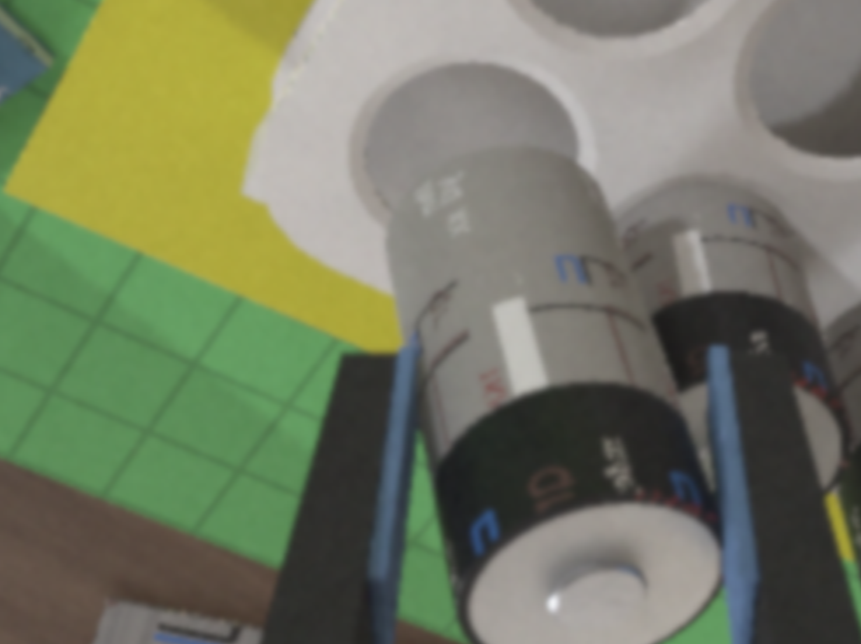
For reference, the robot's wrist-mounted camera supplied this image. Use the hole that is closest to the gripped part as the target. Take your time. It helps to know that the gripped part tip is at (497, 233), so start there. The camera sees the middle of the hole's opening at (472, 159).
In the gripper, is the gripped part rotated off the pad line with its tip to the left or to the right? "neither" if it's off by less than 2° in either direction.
Left

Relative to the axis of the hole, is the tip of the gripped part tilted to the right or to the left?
Left

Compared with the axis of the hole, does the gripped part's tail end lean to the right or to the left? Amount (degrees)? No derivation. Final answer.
9° right

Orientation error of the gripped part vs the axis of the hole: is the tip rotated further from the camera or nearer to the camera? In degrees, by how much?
6° nearer
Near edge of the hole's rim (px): (470, 65)
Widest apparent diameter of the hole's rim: 215 px
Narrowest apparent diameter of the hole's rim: 180 px
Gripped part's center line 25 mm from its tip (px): (541, 390)
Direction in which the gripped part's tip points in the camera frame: [-0.21, -0.62, 0.76]
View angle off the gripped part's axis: 42°
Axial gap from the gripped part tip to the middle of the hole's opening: 15 mm
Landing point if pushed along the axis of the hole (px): (495, 160)
